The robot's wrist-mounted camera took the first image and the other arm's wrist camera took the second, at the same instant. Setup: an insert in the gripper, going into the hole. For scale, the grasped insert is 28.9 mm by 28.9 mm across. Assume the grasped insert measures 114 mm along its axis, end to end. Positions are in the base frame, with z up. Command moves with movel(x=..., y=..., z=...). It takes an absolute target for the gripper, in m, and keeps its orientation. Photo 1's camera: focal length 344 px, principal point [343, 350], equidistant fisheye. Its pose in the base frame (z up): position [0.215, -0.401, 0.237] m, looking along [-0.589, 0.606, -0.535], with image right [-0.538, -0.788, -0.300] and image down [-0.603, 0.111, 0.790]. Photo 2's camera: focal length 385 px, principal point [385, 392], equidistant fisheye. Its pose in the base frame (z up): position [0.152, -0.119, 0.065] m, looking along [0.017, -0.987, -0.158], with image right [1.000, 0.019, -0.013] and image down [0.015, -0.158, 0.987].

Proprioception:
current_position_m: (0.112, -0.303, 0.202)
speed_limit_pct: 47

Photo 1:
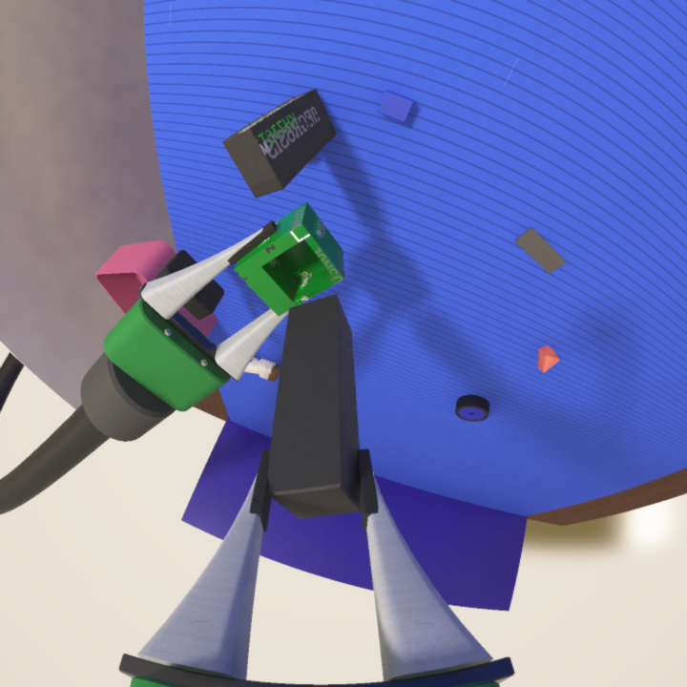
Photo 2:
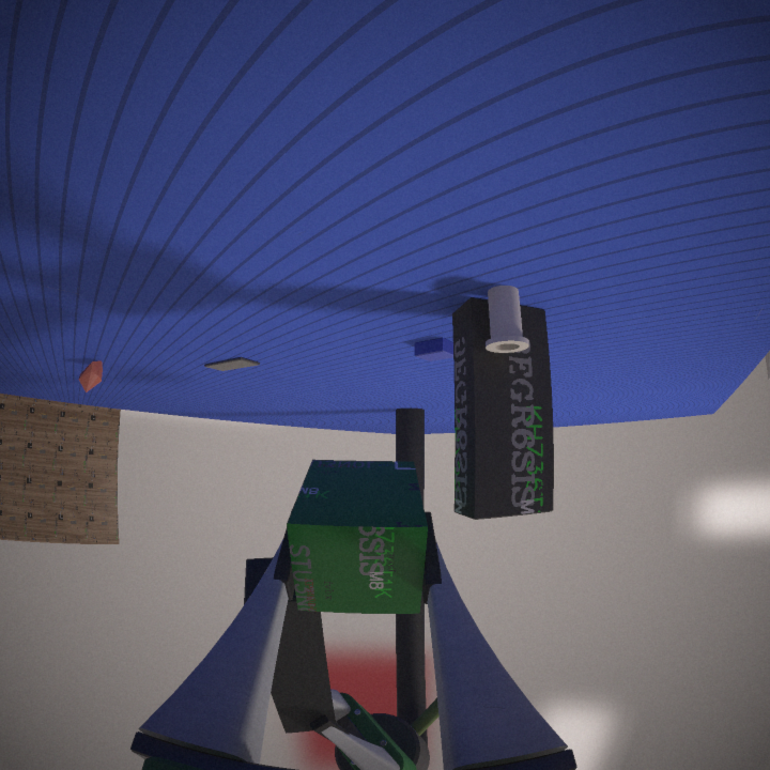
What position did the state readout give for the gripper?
(0.112, -0.303, 0.202)
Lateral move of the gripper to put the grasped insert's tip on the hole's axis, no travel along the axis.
movel(x=0.143, y=-0.308, z=0.200)
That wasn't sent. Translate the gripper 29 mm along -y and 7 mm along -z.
movel(x=0.112, y=-0.332, z=0.195)
